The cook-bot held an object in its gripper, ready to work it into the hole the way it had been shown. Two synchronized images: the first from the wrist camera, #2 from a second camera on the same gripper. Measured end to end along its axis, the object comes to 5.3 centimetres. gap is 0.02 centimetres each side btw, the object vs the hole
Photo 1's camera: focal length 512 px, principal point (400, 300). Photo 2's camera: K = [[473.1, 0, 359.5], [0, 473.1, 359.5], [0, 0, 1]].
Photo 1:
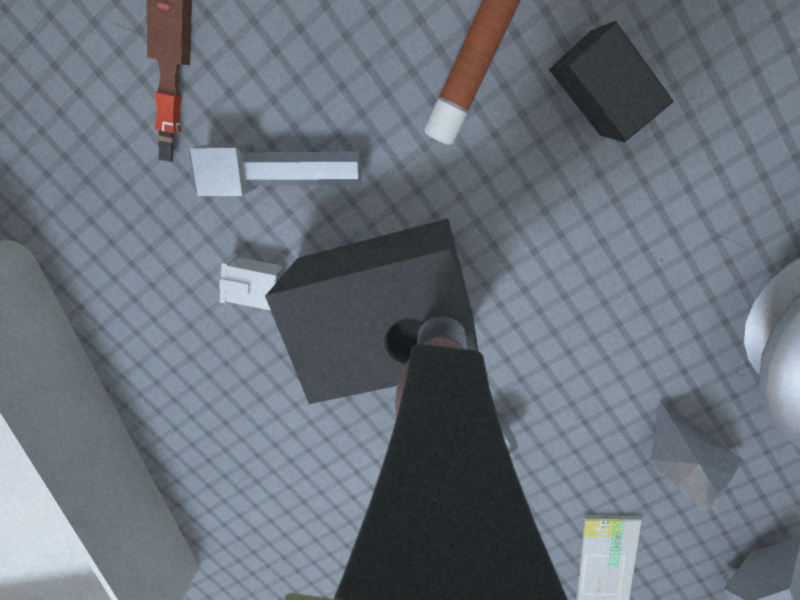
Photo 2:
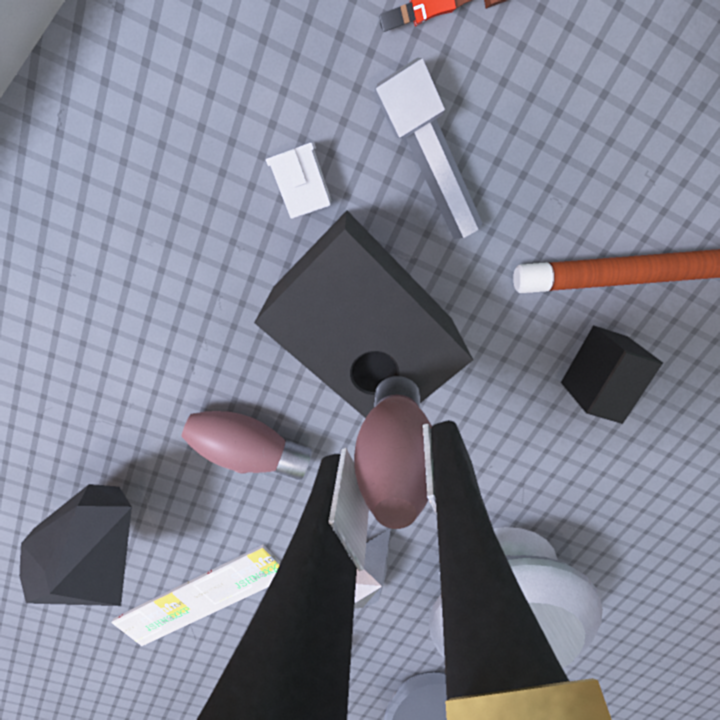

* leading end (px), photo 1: (441, 335)
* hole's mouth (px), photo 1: (410, 342)
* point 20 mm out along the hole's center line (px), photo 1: (406, 374)
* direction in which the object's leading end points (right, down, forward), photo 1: [0.08, -0.47, 0.88]
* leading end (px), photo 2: (397, 394)
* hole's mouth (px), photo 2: (374, 373)
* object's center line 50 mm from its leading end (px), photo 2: (395, 504)
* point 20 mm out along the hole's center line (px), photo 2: (377, 404)
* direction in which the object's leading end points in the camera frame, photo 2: [0.08, -0.47, 0.88]
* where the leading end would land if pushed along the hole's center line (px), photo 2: (397, 391)
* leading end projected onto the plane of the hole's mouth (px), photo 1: (441, 333)
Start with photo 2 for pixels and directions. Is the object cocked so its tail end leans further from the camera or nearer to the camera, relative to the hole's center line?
further
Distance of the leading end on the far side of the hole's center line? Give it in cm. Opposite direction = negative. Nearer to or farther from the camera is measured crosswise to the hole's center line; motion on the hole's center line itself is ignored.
+0.79
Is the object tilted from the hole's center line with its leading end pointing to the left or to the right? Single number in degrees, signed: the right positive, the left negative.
+5
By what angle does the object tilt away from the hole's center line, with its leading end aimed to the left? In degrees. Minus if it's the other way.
-5
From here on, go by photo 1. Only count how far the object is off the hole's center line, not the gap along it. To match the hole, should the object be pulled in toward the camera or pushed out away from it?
Pushed out
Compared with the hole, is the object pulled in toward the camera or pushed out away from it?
Pulled in
